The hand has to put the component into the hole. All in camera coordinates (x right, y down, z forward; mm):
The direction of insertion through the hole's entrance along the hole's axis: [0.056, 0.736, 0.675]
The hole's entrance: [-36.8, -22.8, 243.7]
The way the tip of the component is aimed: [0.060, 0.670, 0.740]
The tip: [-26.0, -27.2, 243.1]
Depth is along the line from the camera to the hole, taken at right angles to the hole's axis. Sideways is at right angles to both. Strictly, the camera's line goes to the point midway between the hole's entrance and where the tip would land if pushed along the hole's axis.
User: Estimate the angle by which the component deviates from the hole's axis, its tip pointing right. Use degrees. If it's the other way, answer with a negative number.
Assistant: +1.3
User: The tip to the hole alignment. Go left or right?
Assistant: left
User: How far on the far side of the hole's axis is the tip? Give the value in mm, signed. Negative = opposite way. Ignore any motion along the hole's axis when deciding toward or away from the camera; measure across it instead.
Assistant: 0
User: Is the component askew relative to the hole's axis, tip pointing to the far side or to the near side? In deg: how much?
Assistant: far side, 5.2°
